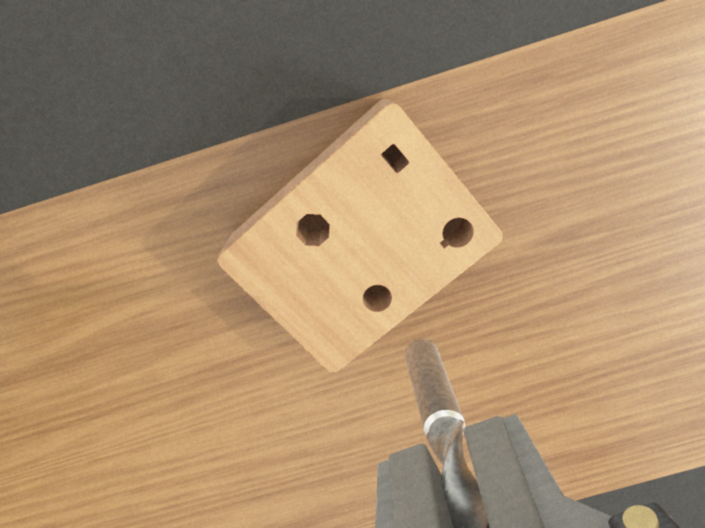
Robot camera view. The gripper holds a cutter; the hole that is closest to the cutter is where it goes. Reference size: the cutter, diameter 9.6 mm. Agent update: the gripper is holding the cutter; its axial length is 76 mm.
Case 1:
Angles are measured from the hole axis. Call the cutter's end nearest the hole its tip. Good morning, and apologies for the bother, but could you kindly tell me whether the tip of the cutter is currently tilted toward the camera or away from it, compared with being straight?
Toward
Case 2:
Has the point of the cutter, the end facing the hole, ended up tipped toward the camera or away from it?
Toward the camera
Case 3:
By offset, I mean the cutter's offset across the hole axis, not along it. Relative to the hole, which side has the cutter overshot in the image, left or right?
Right
